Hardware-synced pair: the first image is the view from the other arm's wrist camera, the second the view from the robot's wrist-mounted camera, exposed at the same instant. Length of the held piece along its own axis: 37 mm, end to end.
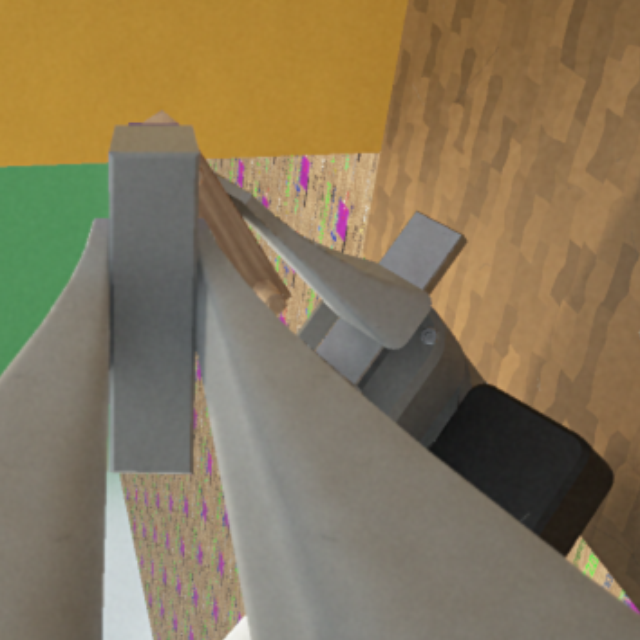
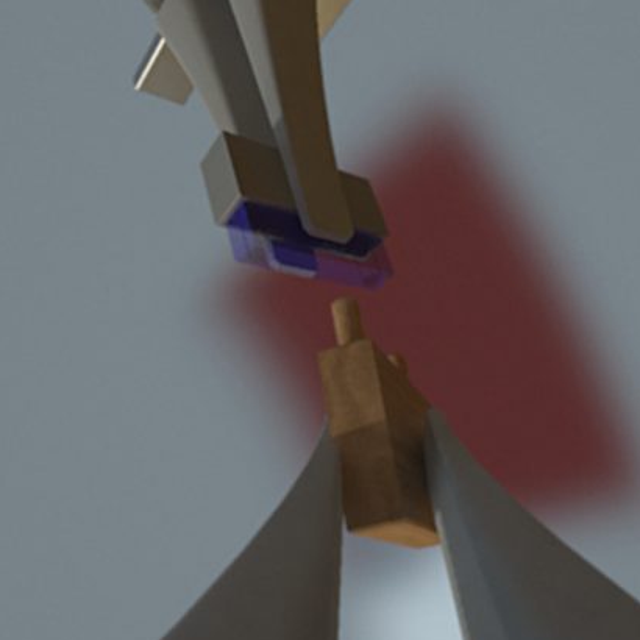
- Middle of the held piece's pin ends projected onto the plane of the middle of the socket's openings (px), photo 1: (254, 299)
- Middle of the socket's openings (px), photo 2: (320, 268)
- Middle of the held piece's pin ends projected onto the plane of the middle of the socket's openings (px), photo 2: (330, 211)
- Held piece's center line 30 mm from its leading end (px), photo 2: (403, 496)
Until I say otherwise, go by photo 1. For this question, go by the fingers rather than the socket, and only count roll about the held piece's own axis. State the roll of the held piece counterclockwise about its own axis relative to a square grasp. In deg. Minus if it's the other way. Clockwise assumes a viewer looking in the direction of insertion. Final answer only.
18
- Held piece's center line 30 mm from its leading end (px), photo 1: (200, 201)
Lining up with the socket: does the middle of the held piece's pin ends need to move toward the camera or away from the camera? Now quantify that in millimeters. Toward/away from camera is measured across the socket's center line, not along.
Toward, 11 mm
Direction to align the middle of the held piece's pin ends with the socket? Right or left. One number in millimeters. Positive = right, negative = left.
-14
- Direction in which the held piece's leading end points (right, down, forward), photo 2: [-0.17, -0.93, 0.33]
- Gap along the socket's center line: 28 mm
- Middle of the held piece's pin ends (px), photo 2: (371, 331)
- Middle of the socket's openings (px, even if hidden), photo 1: (152, 245)
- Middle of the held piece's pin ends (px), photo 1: (236, 242)
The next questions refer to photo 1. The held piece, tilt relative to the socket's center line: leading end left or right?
Right
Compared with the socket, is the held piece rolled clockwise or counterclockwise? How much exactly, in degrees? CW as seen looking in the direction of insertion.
Clockwise, 33 degrees
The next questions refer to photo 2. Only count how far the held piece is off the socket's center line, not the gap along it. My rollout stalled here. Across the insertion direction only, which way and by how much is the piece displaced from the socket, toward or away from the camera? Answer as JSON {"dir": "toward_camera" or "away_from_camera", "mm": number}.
{"dir": "toward_camera", "mm": 17}
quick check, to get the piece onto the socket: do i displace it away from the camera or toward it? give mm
away from the camera, 17 mm
